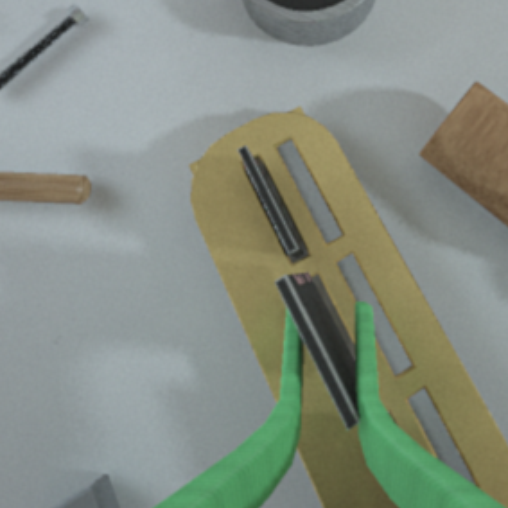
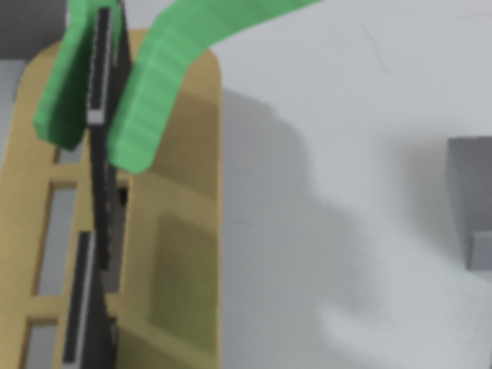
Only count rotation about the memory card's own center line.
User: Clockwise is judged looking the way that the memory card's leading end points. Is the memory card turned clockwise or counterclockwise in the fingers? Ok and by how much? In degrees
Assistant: counterclockwise, 30°
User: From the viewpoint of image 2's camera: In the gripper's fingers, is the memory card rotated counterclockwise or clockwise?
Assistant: counterclockwise
